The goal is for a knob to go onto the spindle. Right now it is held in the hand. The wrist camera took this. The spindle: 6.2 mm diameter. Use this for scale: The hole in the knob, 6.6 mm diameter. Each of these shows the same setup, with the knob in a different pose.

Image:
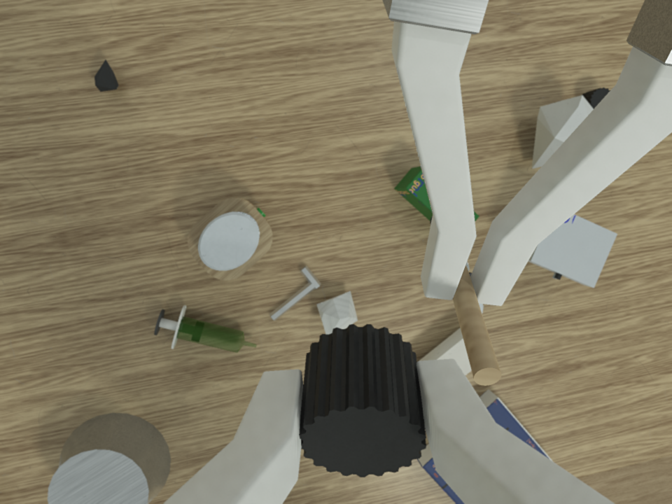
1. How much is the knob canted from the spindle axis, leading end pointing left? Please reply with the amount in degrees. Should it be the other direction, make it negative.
-2
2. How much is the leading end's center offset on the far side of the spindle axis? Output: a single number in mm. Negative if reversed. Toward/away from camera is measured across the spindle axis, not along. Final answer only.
-17.8
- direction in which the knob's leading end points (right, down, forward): [0.03, -0.62, 0.78]

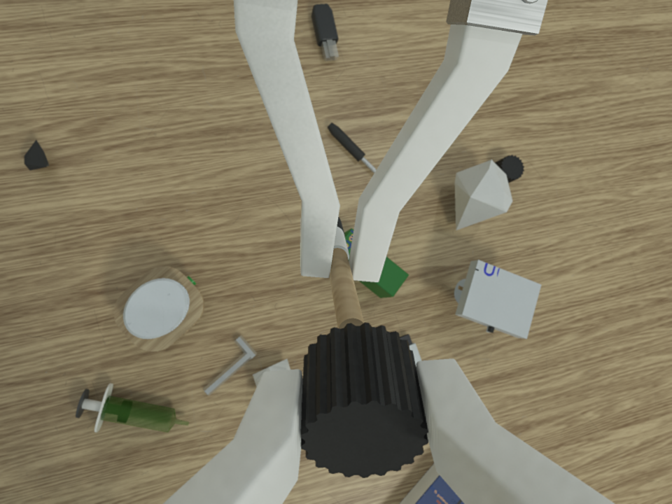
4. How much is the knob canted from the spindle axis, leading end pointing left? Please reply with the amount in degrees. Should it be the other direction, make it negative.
-6
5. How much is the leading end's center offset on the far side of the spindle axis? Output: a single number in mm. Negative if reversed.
0.0
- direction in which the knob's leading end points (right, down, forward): [-0.02, -0.58, 0.81]

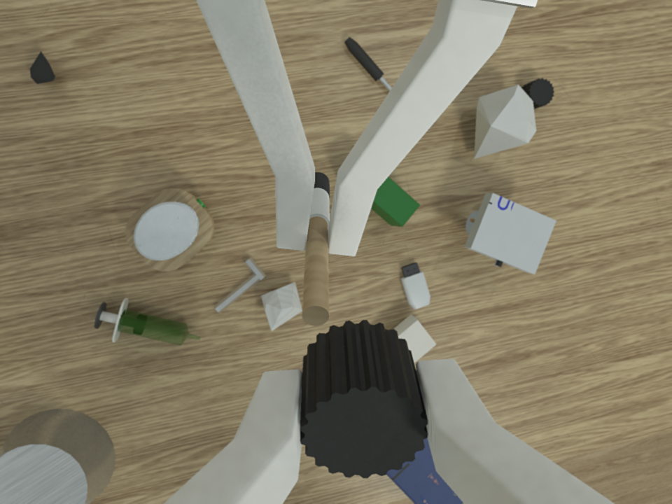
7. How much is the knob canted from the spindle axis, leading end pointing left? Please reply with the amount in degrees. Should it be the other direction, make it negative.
1
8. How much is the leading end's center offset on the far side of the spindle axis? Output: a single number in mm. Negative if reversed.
0.4
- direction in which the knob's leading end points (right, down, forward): [-0.03, -0.48, 0.88]

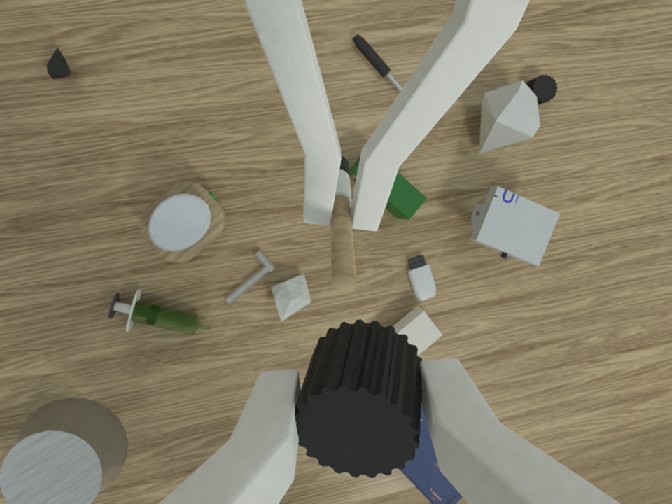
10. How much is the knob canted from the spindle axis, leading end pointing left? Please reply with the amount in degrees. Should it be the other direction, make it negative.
-11
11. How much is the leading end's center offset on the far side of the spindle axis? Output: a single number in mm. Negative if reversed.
1.1
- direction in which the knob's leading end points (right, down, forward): [0.18, -0.49, 0.86]

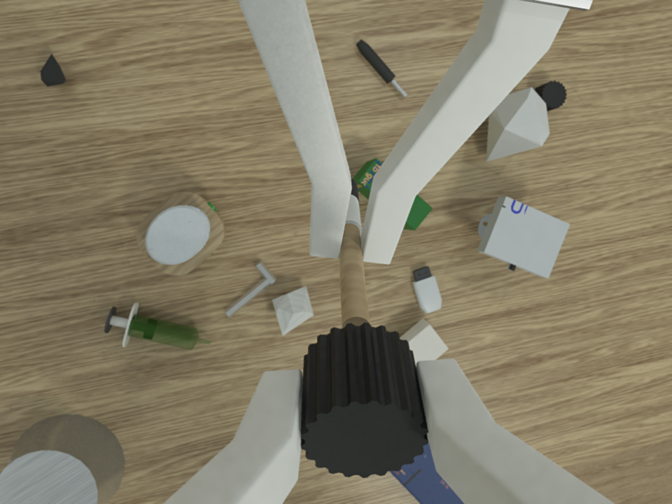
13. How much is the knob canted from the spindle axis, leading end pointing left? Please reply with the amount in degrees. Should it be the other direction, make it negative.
0
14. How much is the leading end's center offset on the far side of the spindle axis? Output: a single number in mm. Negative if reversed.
0.0
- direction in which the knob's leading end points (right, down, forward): [-0.02, -0.58, 0.81]
